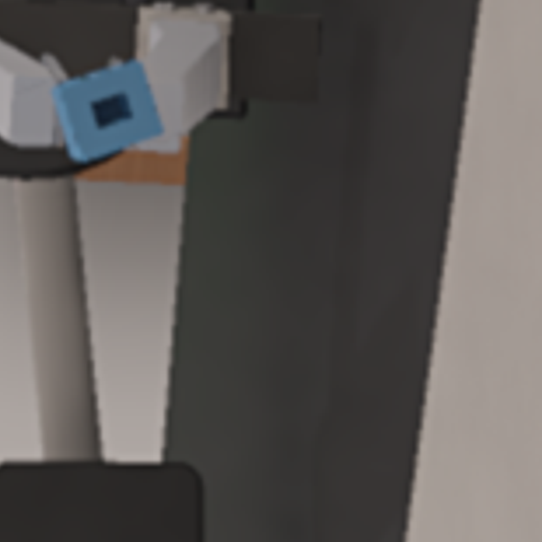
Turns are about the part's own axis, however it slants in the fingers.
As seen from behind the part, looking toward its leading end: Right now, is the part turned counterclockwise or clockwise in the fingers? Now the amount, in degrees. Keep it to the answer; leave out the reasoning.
clockwise, 21°

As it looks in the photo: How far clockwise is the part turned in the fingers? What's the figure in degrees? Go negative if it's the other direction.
-21
